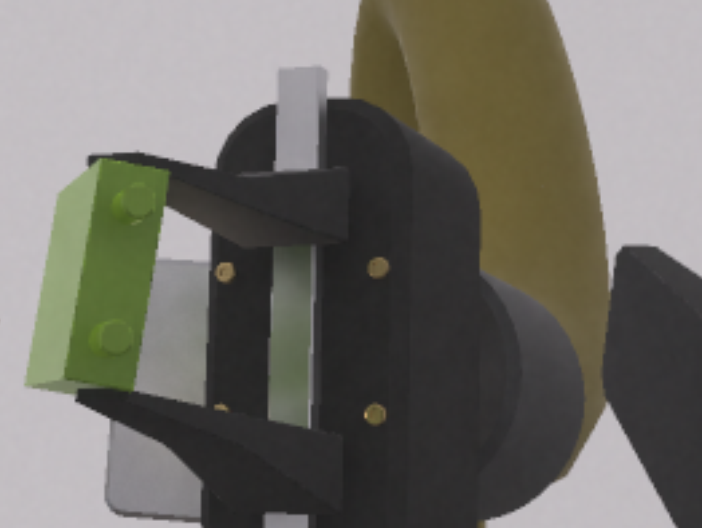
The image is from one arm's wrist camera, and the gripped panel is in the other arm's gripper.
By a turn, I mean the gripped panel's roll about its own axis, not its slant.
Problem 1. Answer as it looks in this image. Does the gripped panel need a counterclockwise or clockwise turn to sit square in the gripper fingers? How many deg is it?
counterclockwise, 6°
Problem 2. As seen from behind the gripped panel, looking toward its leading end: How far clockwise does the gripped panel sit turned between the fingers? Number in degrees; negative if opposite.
-6
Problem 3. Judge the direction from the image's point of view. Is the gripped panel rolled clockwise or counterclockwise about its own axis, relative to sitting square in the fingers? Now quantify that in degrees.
clockwise, 6°
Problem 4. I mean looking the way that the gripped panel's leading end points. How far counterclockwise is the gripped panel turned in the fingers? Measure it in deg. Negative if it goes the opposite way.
6
